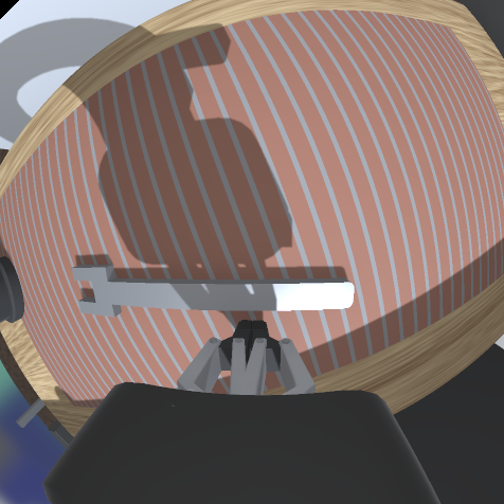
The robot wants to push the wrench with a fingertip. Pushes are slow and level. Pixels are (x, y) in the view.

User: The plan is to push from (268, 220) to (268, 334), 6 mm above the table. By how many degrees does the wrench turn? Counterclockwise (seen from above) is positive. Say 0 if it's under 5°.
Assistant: -23
